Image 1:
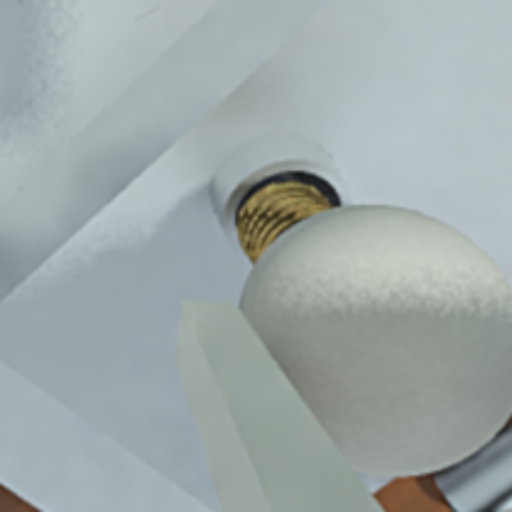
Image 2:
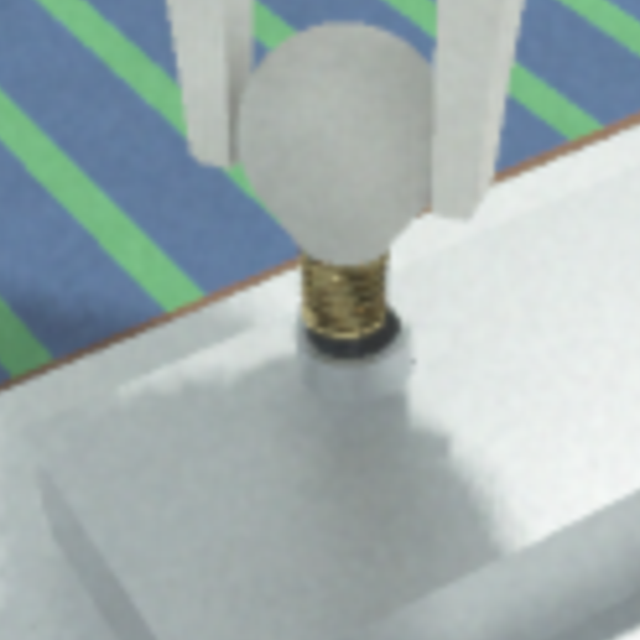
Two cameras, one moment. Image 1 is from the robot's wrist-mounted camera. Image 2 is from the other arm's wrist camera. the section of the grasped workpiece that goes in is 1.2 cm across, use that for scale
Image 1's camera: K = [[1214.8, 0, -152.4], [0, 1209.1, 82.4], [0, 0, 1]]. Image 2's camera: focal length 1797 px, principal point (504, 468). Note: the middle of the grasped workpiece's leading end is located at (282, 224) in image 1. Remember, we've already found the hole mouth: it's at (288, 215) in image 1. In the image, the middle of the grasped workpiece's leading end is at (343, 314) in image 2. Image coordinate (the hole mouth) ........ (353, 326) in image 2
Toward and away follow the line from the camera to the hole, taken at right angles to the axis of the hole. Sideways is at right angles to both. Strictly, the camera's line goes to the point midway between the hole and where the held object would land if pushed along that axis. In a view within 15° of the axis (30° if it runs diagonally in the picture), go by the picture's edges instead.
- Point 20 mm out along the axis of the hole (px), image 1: (339, 312)
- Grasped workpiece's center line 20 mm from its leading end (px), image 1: (346, 301)
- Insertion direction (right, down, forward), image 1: [0.04, -0.43, 0.90]
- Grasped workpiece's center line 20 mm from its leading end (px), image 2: (345, 186)
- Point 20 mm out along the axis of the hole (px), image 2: (341, 210)
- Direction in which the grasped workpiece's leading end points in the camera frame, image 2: [-0.07, 0.76, 0.64]
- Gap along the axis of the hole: 1.9 mm
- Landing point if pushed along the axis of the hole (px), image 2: (344, 325)
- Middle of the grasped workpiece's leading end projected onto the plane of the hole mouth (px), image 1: (278, 215)
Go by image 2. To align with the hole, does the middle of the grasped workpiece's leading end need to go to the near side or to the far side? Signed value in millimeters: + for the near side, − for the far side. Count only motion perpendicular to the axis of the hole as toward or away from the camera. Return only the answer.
0.5
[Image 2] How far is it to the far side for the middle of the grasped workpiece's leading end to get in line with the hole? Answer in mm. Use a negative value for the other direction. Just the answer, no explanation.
-0.5
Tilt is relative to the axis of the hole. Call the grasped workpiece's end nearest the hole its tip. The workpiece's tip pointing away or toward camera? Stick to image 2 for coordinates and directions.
toward
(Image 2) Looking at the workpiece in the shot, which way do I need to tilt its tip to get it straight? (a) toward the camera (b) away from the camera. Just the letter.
b
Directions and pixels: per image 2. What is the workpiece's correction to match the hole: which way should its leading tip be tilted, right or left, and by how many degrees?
Right, 6 degrees
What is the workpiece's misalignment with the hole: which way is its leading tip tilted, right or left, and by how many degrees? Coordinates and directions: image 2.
Left, 6 degrees
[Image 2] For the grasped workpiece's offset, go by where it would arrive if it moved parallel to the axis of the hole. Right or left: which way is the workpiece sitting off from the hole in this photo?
left
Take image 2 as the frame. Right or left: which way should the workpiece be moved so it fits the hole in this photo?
right
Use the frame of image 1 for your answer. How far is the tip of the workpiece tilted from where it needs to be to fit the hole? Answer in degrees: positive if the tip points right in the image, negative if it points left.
-6°
